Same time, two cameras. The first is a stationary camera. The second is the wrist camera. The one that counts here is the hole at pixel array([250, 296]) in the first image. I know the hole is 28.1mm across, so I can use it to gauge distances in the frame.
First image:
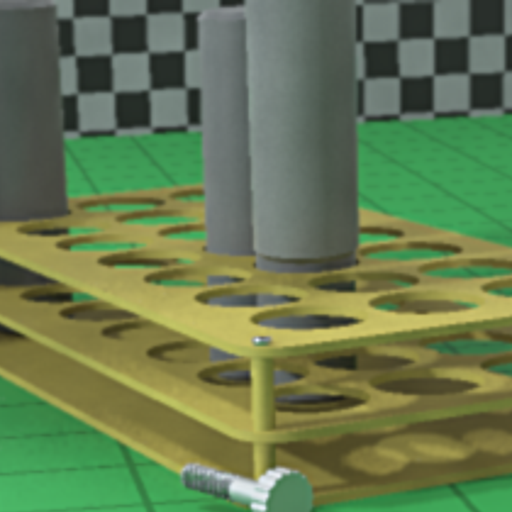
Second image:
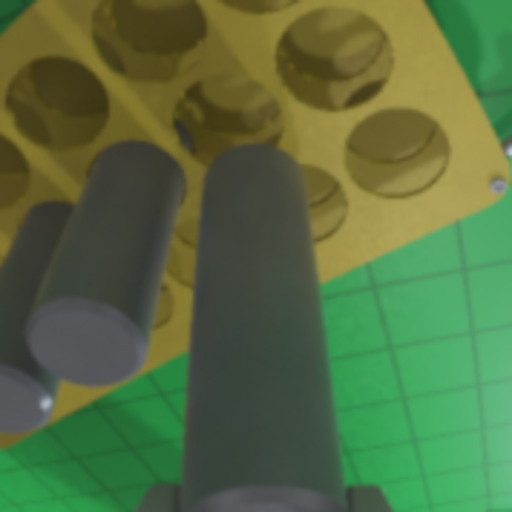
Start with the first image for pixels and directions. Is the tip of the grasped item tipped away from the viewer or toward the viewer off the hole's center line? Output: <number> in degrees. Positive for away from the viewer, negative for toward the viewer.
3

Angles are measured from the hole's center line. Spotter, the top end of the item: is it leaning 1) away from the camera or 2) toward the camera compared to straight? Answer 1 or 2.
2

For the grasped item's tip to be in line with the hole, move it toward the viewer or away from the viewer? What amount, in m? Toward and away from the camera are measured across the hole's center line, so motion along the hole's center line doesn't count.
0.0090 m toward
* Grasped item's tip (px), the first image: [306, 253]
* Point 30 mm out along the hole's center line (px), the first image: [247, 171]
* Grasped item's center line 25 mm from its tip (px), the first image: [304, 150]
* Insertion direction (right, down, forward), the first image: [0.04, 0.93, 0.36]
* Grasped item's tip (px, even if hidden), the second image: [254, 184]
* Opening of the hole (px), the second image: [296, 206]
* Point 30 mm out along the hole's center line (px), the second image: [296, 276]
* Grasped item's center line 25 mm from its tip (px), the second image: [255, 242]
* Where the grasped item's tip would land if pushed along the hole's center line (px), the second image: [255, 167]
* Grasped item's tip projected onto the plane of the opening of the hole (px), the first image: [307, 287]

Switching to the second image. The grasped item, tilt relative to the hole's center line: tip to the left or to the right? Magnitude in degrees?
3 degrees left

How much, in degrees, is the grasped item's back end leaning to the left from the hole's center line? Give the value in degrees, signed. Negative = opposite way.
-3
